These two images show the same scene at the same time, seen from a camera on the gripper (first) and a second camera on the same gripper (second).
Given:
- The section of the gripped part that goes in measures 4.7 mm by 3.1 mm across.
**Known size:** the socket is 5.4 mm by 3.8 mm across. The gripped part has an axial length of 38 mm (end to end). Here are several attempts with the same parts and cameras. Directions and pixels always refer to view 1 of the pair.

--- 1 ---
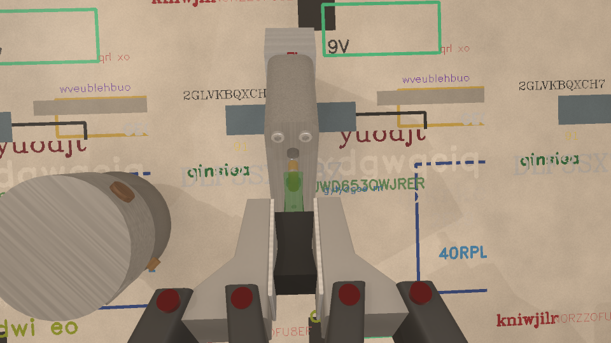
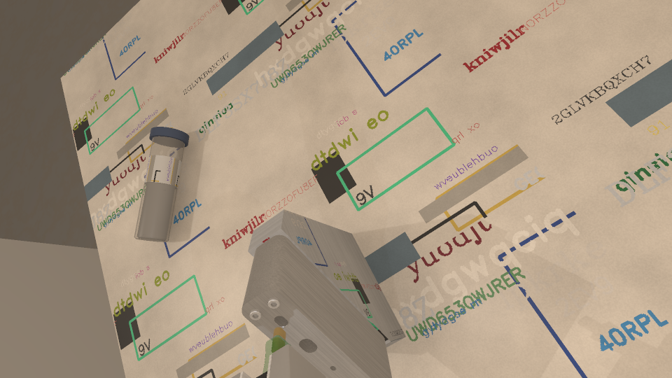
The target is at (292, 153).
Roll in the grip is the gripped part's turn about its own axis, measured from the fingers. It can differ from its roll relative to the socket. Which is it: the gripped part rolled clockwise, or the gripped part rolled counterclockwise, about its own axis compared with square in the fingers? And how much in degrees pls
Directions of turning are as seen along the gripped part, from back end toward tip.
0°

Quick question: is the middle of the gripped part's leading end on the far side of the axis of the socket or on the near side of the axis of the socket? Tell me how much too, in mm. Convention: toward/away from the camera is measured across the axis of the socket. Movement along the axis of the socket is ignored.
0.0 mm

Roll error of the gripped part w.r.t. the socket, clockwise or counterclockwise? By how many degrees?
0°

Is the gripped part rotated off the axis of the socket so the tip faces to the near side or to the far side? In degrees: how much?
0°

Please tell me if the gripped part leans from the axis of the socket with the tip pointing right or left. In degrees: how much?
0°

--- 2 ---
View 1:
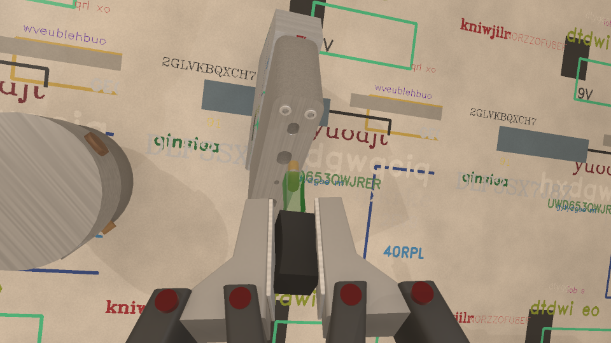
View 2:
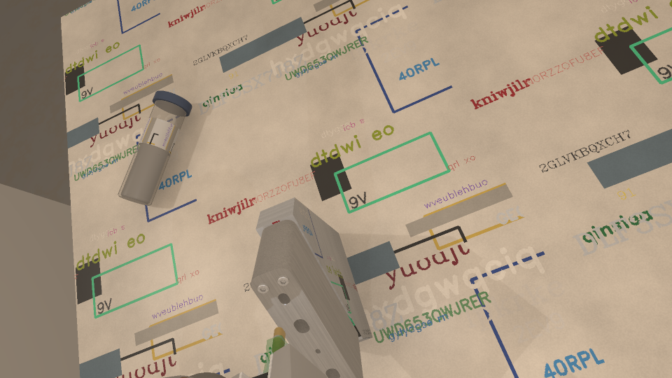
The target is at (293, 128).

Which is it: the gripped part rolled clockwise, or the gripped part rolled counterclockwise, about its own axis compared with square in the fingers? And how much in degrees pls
13° clockwise

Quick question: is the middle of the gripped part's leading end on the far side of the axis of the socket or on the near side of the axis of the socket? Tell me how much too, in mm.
0.1 mm to the near side

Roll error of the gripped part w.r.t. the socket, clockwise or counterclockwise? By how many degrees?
0°

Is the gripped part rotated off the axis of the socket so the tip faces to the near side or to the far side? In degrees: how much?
0°

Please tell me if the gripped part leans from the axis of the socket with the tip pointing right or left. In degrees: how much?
0°

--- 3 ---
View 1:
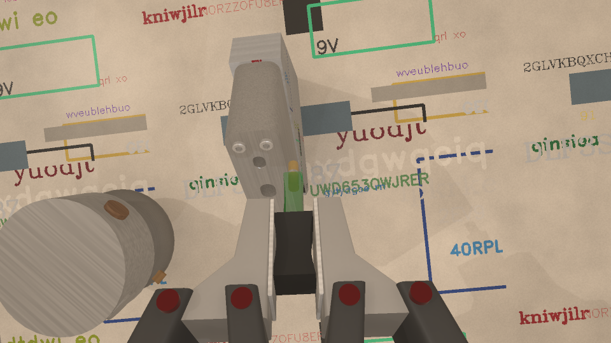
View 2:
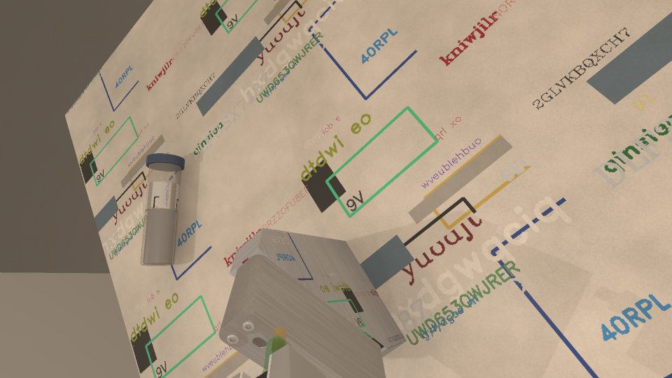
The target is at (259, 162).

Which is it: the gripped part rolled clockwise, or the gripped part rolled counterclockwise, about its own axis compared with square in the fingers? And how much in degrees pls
3° counterclockwise

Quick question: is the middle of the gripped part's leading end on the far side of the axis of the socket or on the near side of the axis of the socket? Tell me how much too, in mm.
1.7 mm to the near side

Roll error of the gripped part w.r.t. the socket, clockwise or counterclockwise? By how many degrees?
4° clockwise

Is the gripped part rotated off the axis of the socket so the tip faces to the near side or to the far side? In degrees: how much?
0°

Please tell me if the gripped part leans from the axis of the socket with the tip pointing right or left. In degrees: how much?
0°

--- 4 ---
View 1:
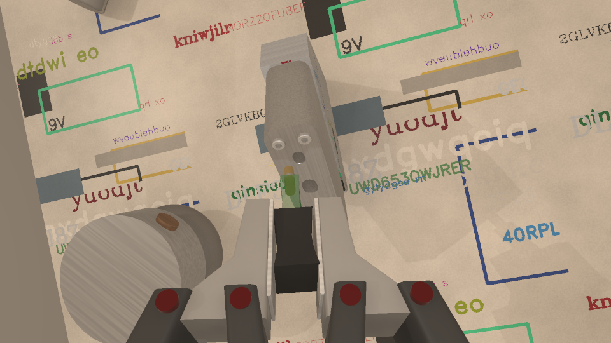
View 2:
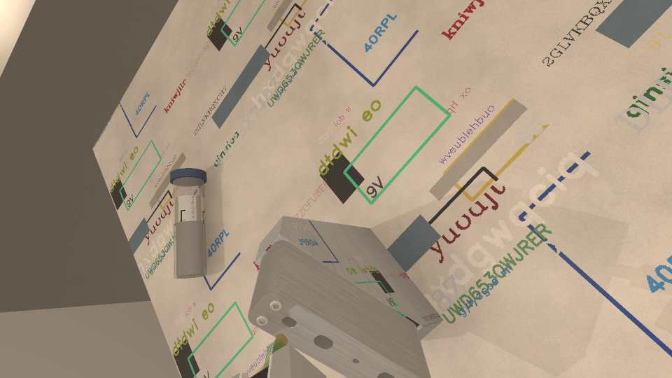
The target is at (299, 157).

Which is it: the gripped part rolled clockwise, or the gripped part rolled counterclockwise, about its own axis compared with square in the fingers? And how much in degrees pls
0°

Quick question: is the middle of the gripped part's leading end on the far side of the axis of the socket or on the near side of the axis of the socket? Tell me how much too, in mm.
0.8 mm to the far side

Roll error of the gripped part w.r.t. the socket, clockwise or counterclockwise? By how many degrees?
15° clockwise

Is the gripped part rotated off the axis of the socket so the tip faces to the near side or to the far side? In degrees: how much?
6° to the far side

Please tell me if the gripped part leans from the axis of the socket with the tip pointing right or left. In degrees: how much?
2° left

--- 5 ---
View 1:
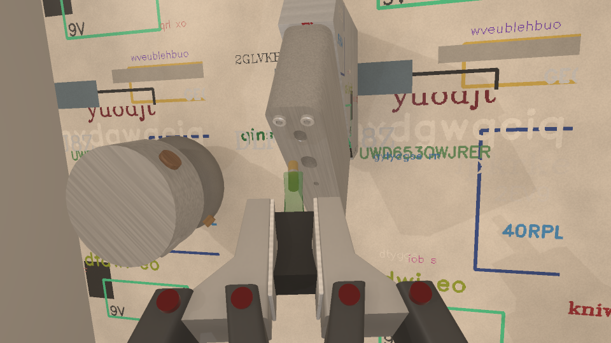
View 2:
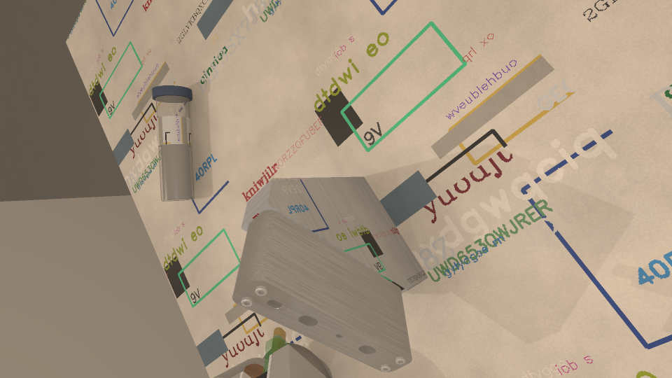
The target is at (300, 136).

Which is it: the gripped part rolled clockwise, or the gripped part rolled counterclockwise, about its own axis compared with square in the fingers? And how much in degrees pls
0°

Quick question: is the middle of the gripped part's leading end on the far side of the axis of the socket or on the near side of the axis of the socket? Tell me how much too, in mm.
5.5 mm to the far side

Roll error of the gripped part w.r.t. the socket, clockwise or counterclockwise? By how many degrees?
11° clockwise

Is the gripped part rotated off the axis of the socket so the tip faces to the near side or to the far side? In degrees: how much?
10° to the far side

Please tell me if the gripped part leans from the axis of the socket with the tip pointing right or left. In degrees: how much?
8° left

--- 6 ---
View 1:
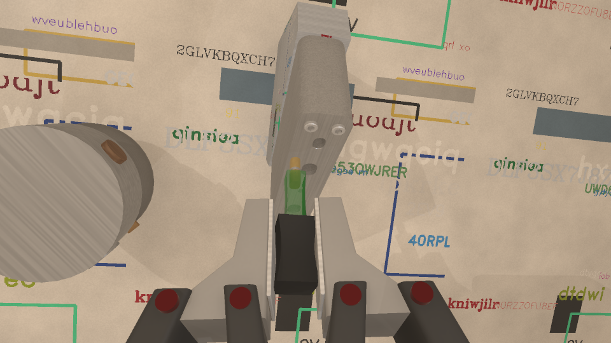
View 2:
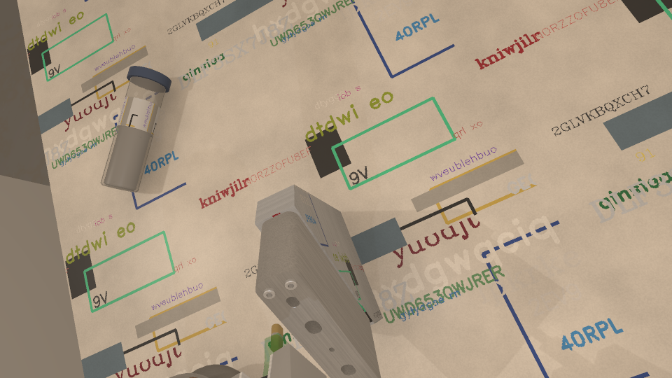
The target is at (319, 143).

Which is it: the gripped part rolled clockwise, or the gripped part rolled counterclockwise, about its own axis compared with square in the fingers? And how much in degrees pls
10° clockwise

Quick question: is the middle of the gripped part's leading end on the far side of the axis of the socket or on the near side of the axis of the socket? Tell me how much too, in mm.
0.7 mm to the far side

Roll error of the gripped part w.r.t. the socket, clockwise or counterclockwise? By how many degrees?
1° counterclockwise

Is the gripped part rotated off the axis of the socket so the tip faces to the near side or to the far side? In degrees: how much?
0°

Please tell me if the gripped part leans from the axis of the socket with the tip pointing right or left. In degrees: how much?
0°
